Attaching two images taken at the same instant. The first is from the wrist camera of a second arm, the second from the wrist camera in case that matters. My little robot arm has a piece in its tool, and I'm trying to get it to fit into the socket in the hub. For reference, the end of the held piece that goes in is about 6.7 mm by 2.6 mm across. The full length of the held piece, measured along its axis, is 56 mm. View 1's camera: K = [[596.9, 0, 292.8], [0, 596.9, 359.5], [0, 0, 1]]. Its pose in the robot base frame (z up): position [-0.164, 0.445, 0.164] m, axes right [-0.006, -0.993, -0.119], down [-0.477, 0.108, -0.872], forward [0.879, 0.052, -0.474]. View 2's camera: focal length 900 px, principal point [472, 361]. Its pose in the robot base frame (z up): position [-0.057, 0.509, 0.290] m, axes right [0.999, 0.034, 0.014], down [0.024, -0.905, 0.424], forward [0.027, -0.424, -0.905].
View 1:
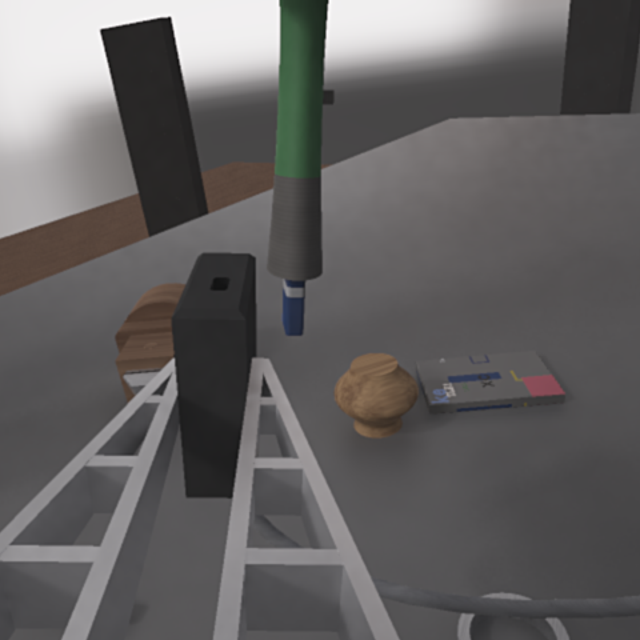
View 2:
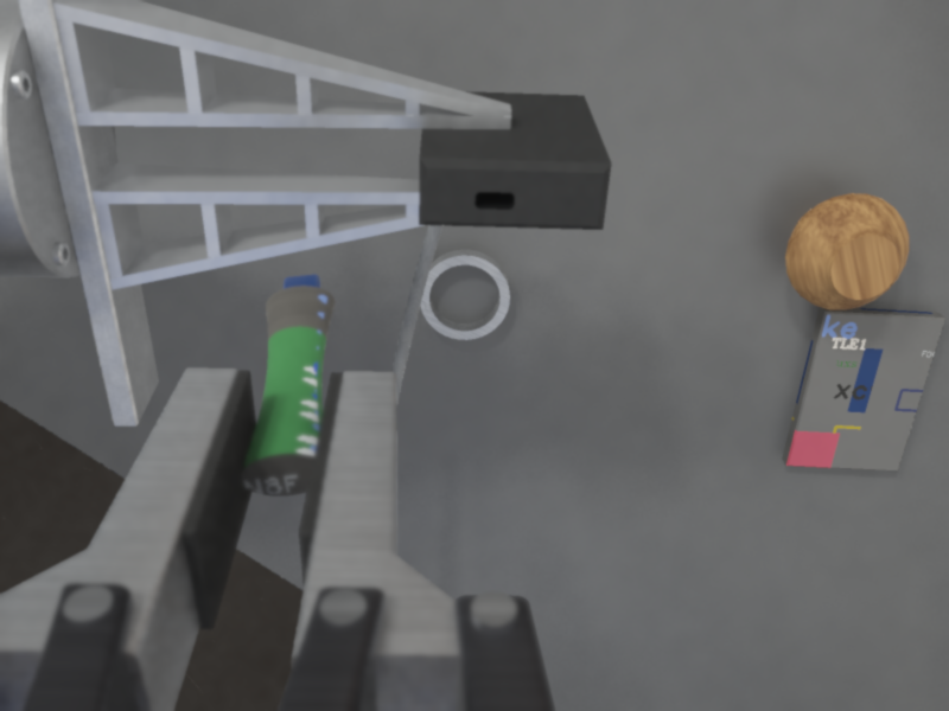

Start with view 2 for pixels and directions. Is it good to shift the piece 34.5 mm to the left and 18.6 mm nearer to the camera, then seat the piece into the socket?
Not yet. That move goes the wrong way. Swing the piece's rear end 5.6 degrees to the left, pivoting on its tip. Turn it 5.4 degrees clockwise, as seen from its rear end. Shift the piece 34.5 mm to the right and 18.6 mm nearer to the camera. Then push it straight in.
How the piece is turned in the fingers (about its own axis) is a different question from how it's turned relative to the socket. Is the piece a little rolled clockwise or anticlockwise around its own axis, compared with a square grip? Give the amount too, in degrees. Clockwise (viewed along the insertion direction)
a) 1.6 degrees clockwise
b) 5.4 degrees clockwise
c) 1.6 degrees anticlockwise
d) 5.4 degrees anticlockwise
d
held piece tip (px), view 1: [292, 328]
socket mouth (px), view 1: [220, 283]
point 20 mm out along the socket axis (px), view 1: [216, 184]
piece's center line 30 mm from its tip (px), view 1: [300, 104]
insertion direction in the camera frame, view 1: [-0.02, 0.88, 0.47]
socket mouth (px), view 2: [494, 200]
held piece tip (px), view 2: [302, 281]
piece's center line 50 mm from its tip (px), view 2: [288, 447]
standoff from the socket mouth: 7.2 mm
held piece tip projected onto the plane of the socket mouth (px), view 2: [307, 264]
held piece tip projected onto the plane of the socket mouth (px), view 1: [291, 371]
